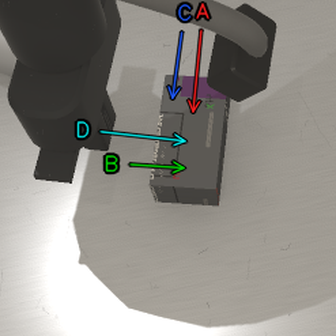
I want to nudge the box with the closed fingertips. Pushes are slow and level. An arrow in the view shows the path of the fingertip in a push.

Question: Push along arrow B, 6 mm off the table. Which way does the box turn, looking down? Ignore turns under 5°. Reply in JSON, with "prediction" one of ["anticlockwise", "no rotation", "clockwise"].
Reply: {"prediction": "anticlockwise"}
